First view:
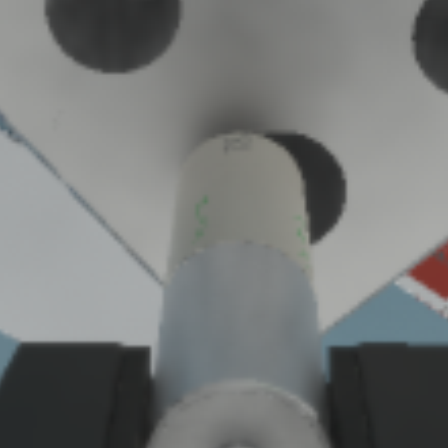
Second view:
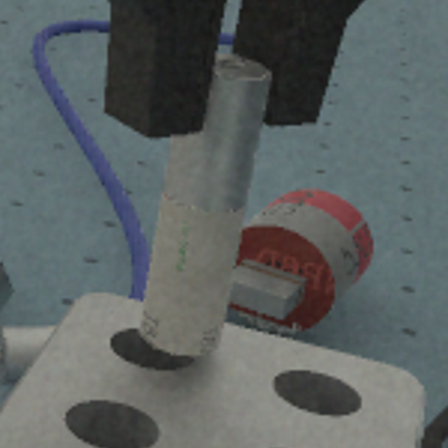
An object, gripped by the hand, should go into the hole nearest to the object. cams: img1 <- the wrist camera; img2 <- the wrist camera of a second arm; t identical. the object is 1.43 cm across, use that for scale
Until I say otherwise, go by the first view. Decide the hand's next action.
Move the object 5 mm right and 1 mm away from the camera. Then guide it straight in.
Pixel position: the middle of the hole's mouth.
(281, 192)
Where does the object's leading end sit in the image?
(240, 190)
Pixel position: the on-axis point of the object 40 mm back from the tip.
(239, 391)
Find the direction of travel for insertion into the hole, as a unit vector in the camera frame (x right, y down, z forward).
[0.00, -0.26, 0.96]
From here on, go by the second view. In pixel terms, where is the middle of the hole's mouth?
(152, 348)
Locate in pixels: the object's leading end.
(179, 338)
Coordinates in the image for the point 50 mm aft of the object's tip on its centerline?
(228, 64)
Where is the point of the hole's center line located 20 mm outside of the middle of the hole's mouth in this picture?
(171, 245)
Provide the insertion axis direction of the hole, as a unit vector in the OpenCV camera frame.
[-0.12, 0.92, 0.36]
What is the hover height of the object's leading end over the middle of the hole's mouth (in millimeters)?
2 mm
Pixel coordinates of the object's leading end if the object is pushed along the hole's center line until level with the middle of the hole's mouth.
(177, 347)
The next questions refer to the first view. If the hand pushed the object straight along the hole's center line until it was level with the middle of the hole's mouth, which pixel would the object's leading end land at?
(240, 183)
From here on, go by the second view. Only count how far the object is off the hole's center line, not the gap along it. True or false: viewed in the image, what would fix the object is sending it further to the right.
False
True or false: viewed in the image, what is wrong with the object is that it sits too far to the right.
True
